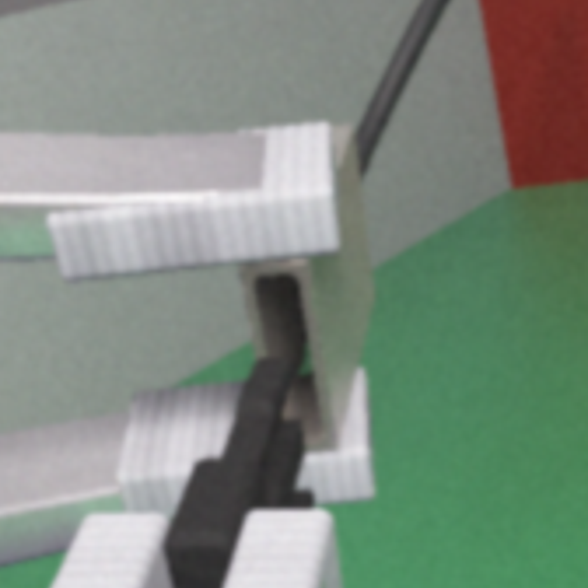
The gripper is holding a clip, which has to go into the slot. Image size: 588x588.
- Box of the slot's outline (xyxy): [251, 272, 325, 445]
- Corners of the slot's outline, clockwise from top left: [251, 275], [298, 272], [325, 443], [282, 445]
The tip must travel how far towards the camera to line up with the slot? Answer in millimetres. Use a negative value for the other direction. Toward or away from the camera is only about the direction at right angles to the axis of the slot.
-1
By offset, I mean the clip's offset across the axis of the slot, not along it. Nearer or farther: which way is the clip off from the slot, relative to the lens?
Nearer
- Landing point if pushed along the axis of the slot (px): [307, 360]
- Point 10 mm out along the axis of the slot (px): [278, 397]
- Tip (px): [286, 433]
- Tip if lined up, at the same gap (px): [267, 435]
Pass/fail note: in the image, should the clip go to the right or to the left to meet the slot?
To the left
